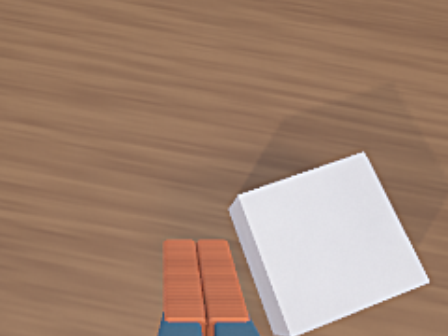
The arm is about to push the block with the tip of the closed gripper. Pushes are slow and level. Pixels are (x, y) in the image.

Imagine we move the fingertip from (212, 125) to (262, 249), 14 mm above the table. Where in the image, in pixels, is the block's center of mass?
(319, 242)

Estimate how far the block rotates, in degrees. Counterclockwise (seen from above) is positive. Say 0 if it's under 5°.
42
